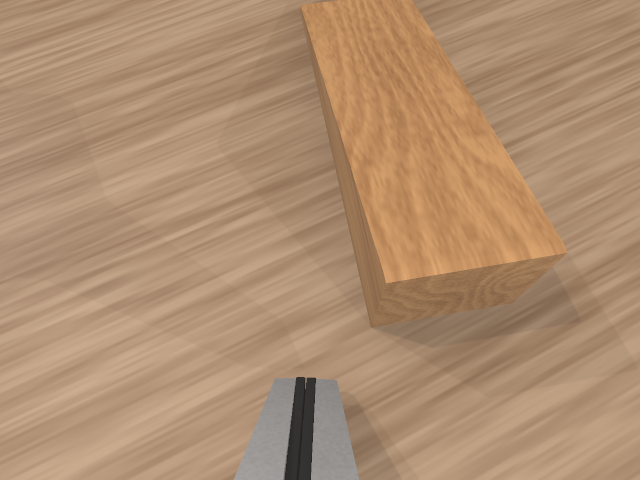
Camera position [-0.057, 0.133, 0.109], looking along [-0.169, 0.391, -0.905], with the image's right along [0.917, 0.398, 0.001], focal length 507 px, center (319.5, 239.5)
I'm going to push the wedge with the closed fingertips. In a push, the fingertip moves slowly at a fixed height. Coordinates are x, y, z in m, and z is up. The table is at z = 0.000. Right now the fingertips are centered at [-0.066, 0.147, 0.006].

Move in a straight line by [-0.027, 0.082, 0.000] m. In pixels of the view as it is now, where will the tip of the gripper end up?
[339, 60]

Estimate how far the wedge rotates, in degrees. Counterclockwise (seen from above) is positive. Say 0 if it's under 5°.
-9

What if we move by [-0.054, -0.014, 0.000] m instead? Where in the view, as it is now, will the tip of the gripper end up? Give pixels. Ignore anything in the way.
[40, 344]

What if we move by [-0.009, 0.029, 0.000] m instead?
[322, 250]
